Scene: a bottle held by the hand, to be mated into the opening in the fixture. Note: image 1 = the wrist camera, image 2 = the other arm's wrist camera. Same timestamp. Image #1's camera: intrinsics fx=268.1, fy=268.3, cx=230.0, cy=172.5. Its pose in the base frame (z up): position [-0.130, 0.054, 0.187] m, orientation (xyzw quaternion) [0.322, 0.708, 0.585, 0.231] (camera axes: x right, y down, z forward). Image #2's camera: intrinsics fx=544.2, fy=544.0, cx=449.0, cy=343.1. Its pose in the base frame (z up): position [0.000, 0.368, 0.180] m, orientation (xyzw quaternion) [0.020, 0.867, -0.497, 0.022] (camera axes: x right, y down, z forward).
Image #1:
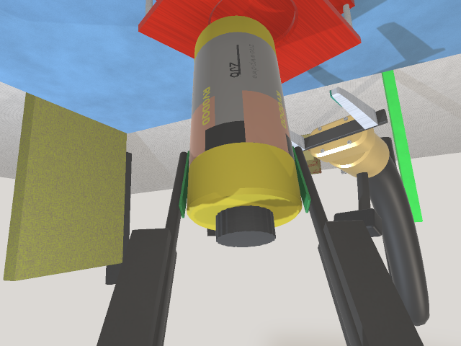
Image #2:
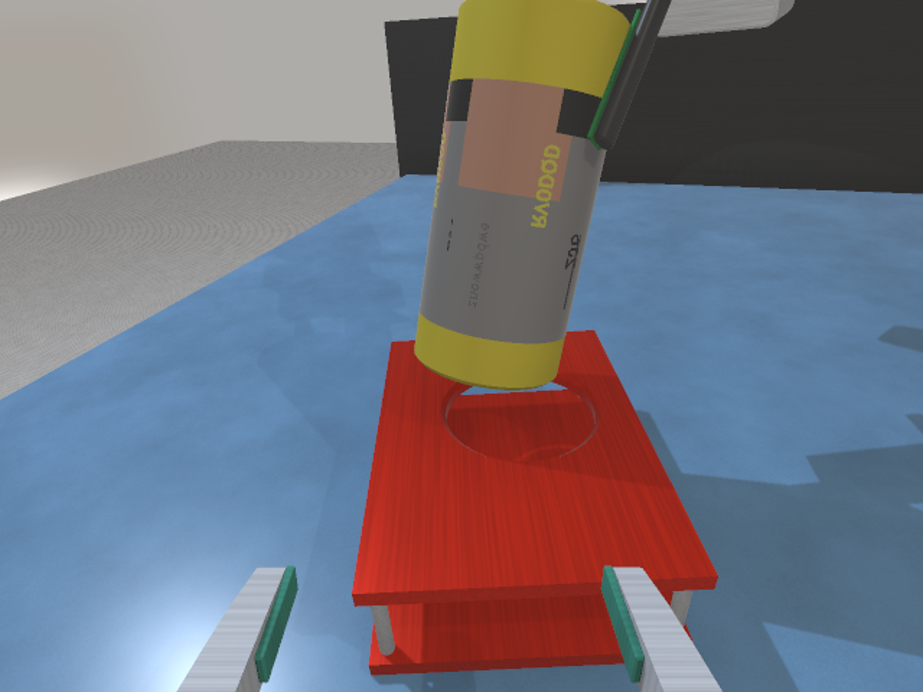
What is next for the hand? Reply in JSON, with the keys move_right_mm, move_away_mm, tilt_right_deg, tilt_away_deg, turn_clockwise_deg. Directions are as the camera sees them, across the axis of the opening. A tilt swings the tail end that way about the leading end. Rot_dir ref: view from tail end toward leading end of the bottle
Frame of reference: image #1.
{"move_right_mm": 14.4, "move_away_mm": -3.9, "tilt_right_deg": -1, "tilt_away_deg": 17, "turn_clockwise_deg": 0}
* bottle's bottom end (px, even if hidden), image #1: (234, 53)
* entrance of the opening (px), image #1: (252, 26)
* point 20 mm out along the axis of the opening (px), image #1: (254, 50)
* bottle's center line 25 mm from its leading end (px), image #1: (236, 77)
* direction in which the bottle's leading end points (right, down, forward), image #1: [-0.03, -0.87, 0.49]
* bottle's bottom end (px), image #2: (484, 363)
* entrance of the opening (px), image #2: (519, 406)
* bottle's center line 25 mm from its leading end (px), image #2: (495, 304)
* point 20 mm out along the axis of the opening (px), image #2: (519, 366)
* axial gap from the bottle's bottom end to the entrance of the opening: 18.1 mm
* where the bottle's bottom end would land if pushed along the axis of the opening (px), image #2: (485, 399)
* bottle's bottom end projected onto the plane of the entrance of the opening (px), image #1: (233, 32)

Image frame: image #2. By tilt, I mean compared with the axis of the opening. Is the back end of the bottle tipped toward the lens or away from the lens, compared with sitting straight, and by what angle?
Away from the lens, 13°

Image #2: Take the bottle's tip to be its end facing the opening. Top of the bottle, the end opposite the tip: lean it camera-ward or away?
Camera-ward
